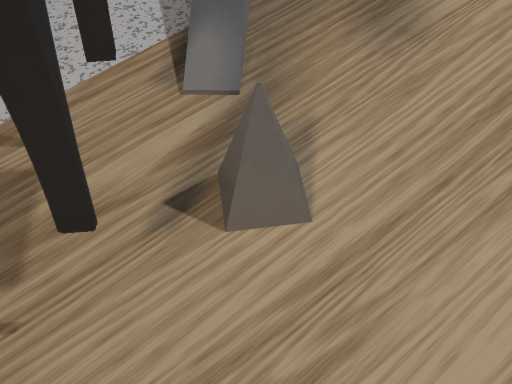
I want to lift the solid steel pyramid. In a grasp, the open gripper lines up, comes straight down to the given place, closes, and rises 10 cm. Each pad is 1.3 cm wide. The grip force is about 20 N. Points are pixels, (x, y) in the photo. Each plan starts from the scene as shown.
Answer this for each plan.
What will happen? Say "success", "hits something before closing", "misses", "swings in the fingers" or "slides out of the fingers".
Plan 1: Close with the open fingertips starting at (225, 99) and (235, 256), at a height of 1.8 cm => success
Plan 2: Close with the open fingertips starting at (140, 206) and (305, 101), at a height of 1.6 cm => slides out of the fingers
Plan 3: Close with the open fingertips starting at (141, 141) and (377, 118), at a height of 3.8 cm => success
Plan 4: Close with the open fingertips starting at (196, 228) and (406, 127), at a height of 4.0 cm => misses
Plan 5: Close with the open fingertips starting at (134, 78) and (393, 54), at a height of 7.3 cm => misses
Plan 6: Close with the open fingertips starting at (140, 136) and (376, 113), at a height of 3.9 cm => success
